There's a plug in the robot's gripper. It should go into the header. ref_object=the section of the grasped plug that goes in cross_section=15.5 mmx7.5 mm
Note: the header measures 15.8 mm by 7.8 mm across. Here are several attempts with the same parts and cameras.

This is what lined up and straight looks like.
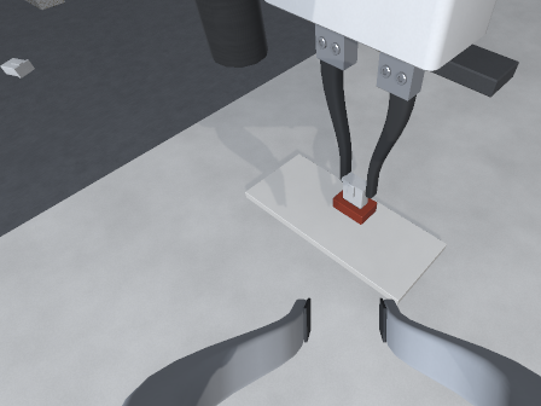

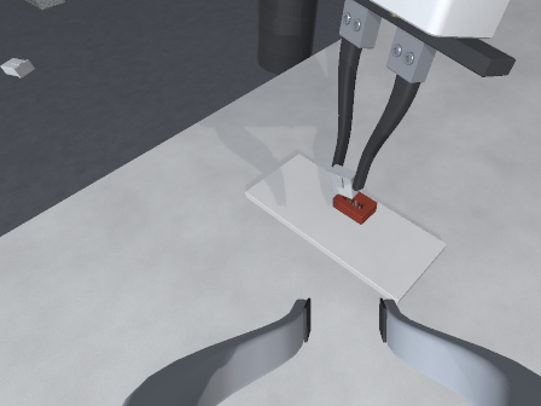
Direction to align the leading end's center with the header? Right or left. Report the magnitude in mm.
Right, 6 mm

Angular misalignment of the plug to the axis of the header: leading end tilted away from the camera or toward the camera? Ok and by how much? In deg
Toward, 3 degrees
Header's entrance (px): (354, 200)

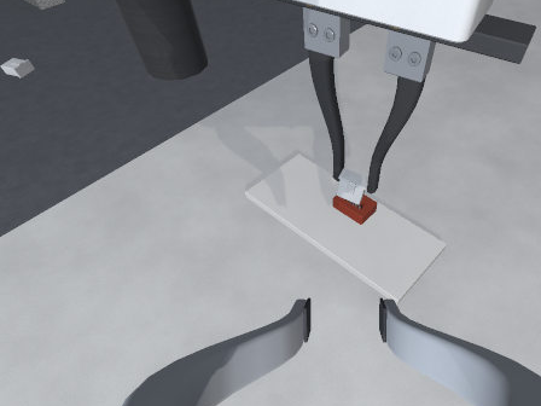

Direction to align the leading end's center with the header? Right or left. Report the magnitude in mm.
Right, 4 mm

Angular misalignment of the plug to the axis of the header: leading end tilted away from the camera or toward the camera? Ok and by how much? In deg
Away, 3 degrees
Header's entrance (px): (354, 200)

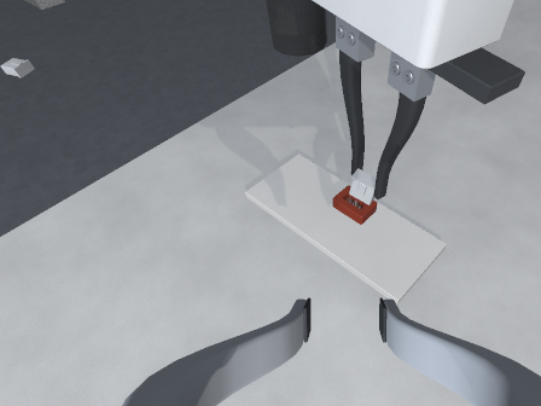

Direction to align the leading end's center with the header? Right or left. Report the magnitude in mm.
Left, 4 mm

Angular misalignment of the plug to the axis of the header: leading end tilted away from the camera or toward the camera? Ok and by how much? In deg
Away, 5 degrees
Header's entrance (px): (354, 200)

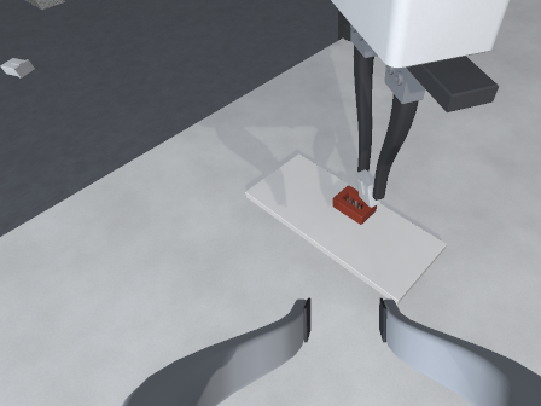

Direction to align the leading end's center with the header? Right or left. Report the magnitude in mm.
Left, 9 mm

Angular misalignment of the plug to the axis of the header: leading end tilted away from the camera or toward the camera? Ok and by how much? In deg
Toward, 9 degrees
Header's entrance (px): (354, 200)

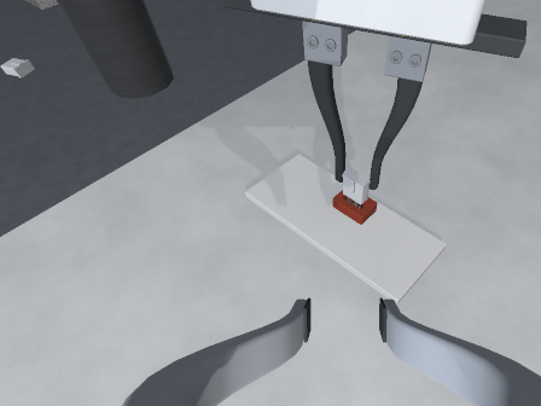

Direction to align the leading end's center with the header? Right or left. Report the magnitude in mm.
0 mm

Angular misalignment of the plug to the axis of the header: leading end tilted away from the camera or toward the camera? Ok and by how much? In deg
0 degrees
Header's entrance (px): (354, 200)

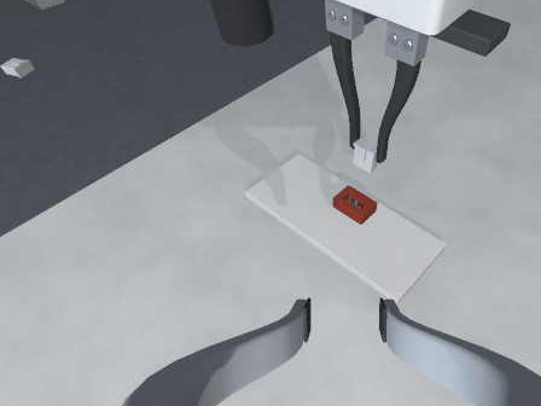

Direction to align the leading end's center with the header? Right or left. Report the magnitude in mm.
Left, 5 mm

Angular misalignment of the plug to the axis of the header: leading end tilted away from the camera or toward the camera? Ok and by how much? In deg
Toward, 4 degrees
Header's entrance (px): (354, 200)
